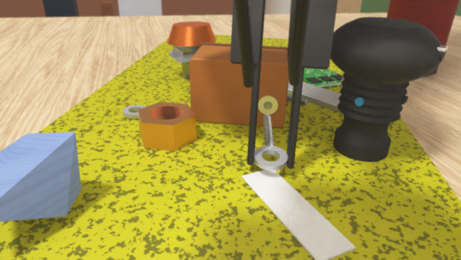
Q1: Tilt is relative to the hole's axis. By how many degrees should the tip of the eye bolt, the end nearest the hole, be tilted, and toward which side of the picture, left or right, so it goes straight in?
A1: 4° to the right
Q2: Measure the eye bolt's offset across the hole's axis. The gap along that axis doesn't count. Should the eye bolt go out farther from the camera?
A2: No
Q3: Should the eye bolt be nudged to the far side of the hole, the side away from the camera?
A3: No
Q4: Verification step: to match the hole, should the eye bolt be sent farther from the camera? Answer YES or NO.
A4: NO
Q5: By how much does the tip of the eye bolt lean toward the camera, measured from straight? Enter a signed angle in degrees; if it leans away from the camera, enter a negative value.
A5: 8°
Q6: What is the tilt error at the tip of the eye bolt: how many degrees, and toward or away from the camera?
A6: 8° toward the camera
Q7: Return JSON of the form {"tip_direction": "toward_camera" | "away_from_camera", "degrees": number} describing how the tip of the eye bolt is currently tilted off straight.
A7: {"tip_direction": "toward_camera", "degrees": 8}
